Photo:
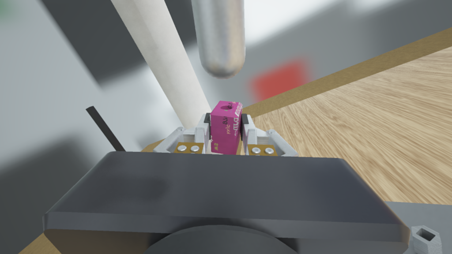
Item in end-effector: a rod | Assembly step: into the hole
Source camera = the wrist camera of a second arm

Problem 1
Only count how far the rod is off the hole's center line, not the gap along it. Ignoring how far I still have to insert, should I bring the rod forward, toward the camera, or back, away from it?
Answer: I should bring it back.

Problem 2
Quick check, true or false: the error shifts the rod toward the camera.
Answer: True

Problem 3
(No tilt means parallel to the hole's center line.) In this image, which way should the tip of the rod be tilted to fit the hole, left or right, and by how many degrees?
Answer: Left, 6 degrees

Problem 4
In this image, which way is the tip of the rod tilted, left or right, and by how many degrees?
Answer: Right, 6 degrees

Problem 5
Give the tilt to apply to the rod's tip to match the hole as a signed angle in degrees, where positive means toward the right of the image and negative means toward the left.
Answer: -6°
